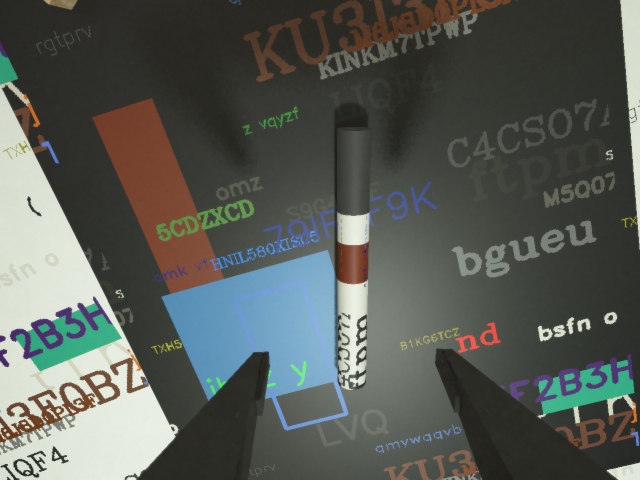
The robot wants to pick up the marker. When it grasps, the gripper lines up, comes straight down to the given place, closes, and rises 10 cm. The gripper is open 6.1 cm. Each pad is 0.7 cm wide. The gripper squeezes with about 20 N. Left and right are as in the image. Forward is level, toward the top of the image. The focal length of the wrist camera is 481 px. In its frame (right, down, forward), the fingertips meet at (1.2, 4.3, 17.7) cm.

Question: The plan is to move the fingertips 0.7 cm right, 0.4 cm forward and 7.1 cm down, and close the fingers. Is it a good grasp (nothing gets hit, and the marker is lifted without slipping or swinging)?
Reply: No.

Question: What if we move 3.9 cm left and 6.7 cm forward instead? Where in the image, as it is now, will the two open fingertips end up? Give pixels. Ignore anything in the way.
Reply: (139, 180) and (329, 177)

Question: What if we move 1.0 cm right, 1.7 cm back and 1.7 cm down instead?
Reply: (299, 371) and (446, 368)

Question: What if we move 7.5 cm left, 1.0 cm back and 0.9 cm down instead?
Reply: (82, 367) and (237, 364)

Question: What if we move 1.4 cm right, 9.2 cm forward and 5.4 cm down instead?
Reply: (306, 91) and (455, 88)

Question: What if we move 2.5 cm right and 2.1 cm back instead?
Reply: (336, 405) and (495, 402)

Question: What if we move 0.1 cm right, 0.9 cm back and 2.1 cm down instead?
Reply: (278, 348) and (425, 345)

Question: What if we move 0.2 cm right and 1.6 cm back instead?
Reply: (277, 395) and (437, 392)

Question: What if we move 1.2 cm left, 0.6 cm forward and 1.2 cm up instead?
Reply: (230, 363) and (410, 360)
